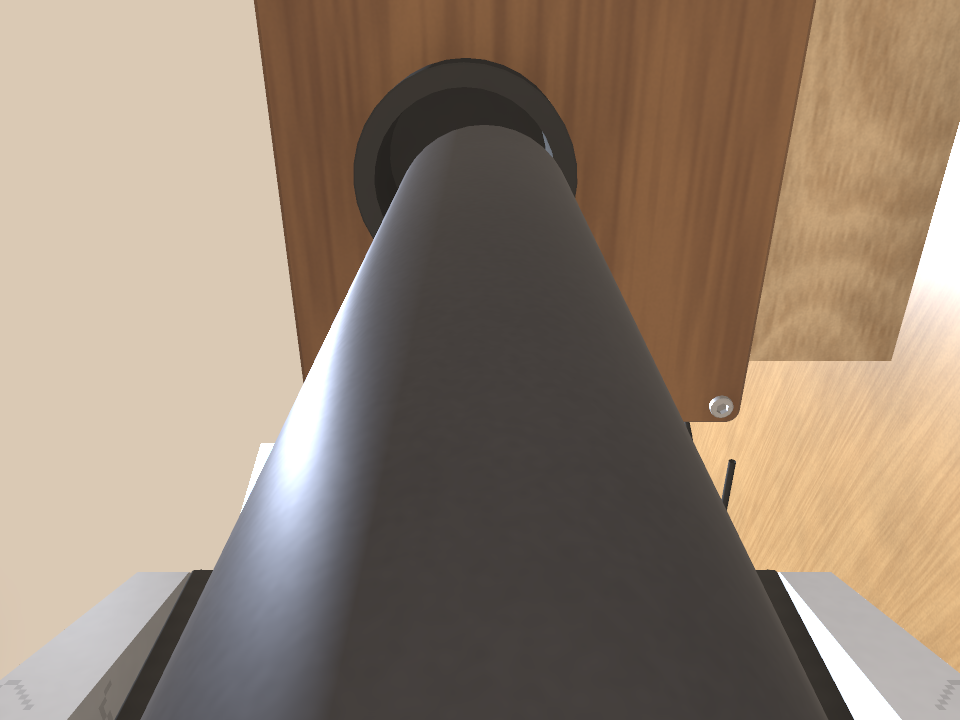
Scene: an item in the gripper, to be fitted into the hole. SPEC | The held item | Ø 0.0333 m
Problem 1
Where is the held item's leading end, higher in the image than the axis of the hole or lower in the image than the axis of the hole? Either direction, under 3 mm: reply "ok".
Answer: Lower
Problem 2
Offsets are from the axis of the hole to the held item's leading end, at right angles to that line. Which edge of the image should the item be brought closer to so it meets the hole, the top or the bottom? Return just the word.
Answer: top
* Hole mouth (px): [465, 183]
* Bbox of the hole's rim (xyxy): [374, 88, 555, 269]
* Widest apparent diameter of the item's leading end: 174 px
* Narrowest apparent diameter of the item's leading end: 171 px
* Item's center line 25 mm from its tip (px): [484, 257]
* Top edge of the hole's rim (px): [464, 87]
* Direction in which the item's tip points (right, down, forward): [0.00, -0.44, 0.90]
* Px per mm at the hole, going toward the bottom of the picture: 5.1
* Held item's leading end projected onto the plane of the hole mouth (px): [484, 205]
